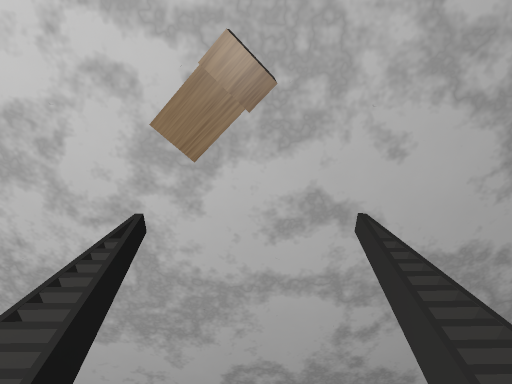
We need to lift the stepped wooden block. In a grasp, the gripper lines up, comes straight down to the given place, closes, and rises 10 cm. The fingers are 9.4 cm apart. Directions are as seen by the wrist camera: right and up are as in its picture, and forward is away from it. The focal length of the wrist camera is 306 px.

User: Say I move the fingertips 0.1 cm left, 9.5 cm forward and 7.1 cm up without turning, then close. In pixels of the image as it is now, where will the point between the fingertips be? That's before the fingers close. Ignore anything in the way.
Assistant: [252, 116]

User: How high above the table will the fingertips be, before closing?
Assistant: 4.2 cm

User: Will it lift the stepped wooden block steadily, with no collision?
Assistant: No
